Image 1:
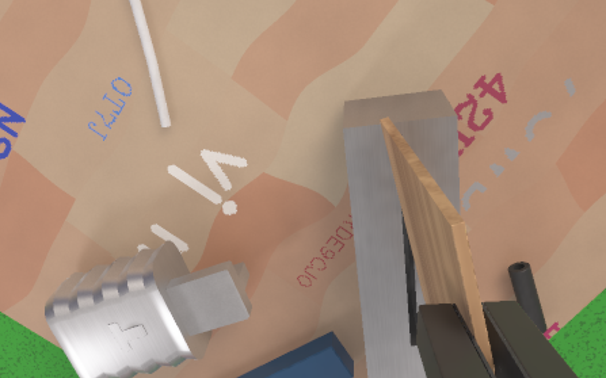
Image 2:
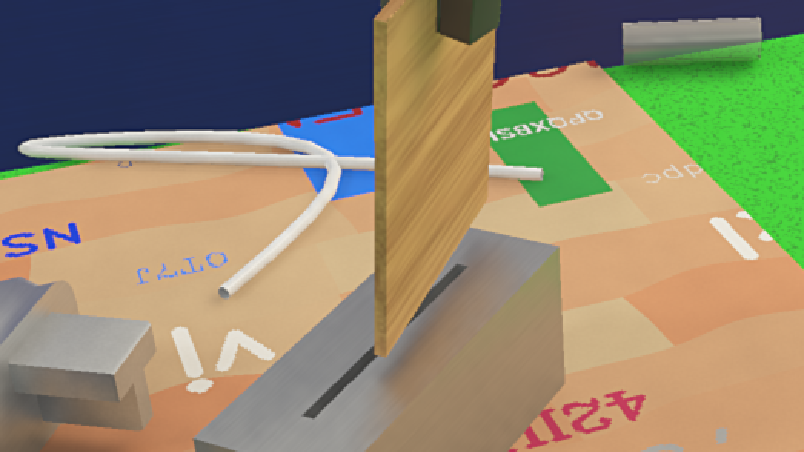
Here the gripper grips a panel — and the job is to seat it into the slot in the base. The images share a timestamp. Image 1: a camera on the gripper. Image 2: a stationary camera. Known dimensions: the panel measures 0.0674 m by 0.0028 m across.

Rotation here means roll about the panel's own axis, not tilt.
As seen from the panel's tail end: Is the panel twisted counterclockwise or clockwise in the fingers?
Counterclockwise
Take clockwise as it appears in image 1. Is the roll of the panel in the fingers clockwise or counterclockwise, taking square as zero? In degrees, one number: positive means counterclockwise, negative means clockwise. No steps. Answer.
14.8
